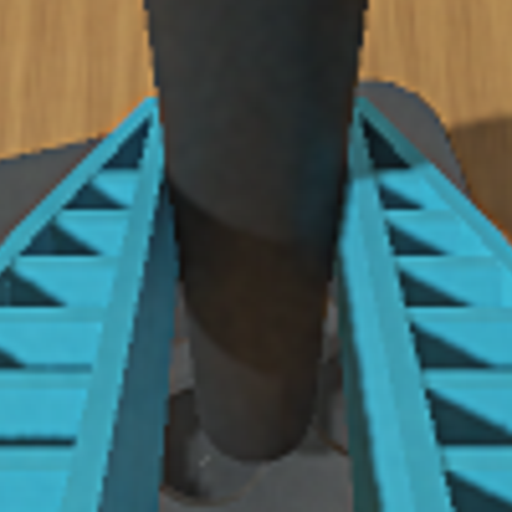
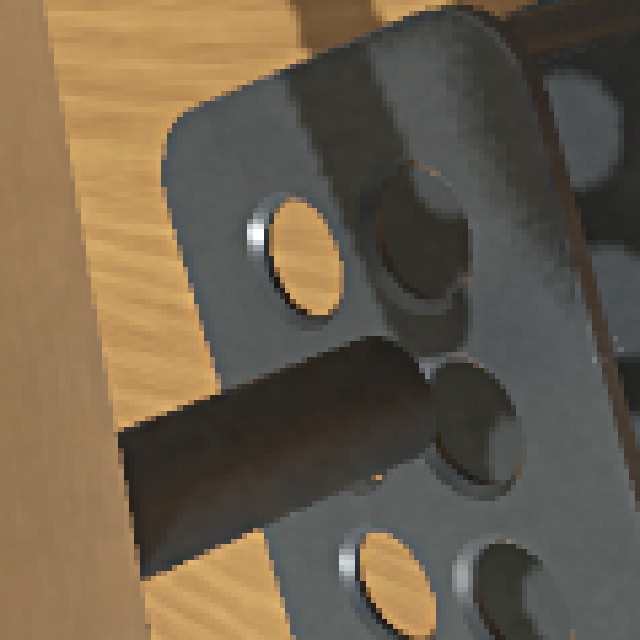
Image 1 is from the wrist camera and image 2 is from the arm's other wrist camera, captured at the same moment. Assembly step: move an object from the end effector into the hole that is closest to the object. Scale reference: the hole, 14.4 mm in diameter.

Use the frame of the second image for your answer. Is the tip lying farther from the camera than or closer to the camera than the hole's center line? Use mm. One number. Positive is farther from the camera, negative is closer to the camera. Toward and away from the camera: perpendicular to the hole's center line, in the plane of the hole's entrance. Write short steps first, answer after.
The second image: tip at (388, 398), hole at (462, 426)
The first image: tip at (256, 405), hole at (206, 437)
Let g be the gap along the axis, d the offset away from the second image's camera, and s the offset downward in the second image
s ≈ -5.8 mm
In the second image it looks 5.5 mm out along the axis: 0.76 g + 0.65 d + 0.02 s = 5.5
In the first image it looks 2.8 mm out along the axis: 0.28 g + 0.89 d - 0.35 s = 2.8
Solving: g = 9.1 mm, d = -2.0 mm
Answer: -2.0
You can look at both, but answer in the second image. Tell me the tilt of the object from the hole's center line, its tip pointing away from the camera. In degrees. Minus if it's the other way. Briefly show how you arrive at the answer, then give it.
If it were straight, the object would be seen about 52° from end-on
It's seen about 52° from end-on
Its back end leans 52 - 52 = 0°
Answer: 0
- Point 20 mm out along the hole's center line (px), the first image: (200, 384)
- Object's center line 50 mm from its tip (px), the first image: (256, 215)
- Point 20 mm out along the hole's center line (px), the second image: (319, 490)
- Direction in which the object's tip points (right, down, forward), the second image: [0.81, -0.30, 0.50]
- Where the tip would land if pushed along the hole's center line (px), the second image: (451, 372)
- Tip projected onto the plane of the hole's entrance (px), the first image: (256, 428)
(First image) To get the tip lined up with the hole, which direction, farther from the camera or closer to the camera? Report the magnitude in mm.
Closer, 0.7 mm
